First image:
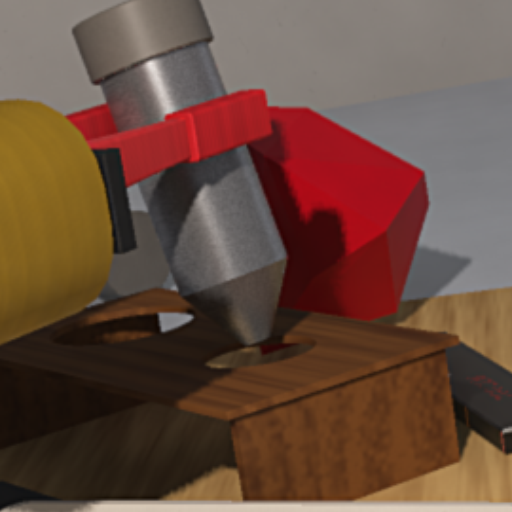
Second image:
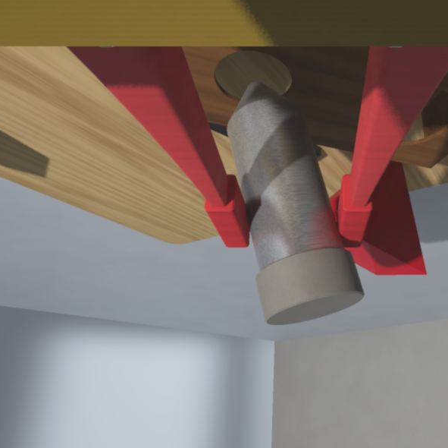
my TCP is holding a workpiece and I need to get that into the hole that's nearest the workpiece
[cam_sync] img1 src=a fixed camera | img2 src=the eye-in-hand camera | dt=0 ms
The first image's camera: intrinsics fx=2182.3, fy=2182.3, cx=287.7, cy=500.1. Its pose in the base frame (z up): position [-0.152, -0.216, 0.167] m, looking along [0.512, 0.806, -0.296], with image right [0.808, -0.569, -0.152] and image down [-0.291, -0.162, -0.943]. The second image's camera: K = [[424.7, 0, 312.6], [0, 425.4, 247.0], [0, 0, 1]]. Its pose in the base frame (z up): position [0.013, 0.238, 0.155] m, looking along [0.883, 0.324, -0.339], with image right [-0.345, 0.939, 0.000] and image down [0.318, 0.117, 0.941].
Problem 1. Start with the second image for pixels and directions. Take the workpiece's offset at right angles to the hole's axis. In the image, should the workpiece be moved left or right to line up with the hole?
Left
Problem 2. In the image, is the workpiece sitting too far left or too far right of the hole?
Right
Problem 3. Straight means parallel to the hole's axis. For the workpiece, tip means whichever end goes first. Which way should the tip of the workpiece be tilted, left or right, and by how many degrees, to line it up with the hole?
Right, 15 degrees
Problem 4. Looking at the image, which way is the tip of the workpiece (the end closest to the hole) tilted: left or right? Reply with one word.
left
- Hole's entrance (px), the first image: [259, 351]
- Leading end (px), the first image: [258, 341]
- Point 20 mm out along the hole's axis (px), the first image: [247, 278]
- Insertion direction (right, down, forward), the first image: [0.15, 0.94, 0.30]
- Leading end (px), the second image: [256, 88]
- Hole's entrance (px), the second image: [253, 80]
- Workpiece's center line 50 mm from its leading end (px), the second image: [285, 196]
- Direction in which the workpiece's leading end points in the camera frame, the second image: [-0.26, -0.91, 0.32]
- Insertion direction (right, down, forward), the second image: [0.00, -0.94, 0.34]
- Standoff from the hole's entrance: 2.4 mm
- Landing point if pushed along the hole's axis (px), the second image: [256, 83]
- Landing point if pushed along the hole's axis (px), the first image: [259, 349]
